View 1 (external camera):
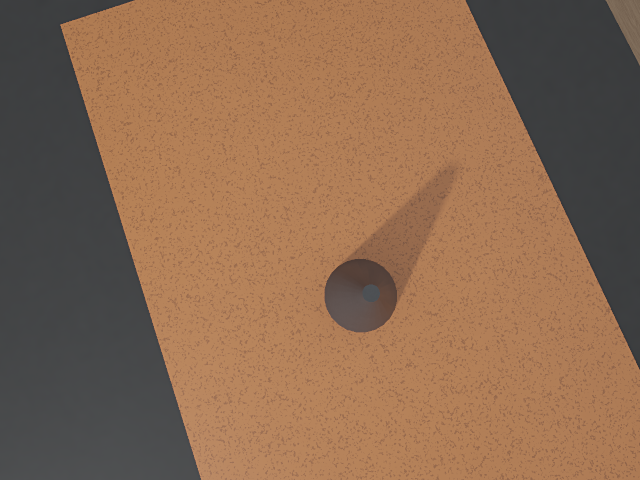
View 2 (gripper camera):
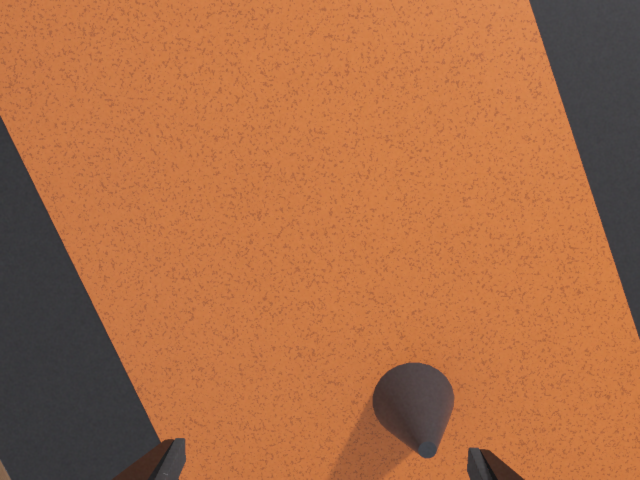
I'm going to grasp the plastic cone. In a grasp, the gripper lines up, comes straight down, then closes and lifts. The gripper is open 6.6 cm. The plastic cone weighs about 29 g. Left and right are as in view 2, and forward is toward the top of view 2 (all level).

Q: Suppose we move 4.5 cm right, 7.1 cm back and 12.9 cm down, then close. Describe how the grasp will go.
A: It's held firmly, and lifts cleanly.

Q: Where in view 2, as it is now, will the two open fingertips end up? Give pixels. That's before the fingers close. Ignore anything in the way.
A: [354, 443] and [495, 448]

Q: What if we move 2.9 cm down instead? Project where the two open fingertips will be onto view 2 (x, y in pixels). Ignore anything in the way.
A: [211, 394] and [444, 401]
